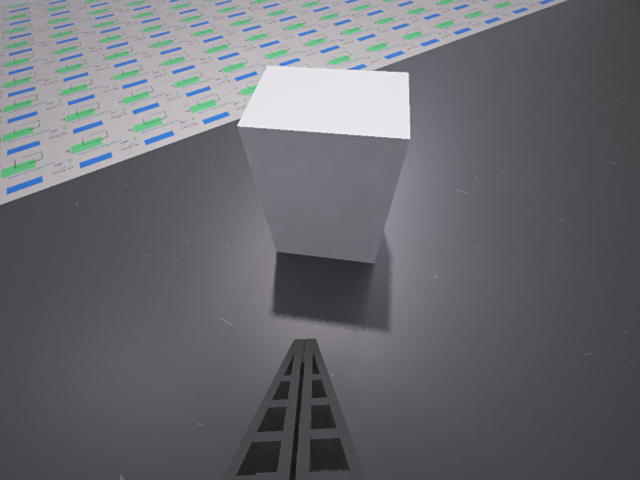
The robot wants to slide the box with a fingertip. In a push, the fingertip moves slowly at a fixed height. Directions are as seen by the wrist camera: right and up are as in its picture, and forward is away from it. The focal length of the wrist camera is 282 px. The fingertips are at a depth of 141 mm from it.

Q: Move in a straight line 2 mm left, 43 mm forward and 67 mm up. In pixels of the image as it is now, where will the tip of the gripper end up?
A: (305, 219)

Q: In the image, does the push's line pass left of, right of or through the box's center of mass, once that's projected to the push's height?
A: Left of it

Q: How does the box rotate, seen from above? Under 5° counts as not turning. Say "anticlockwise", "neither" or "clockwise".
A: clockwise
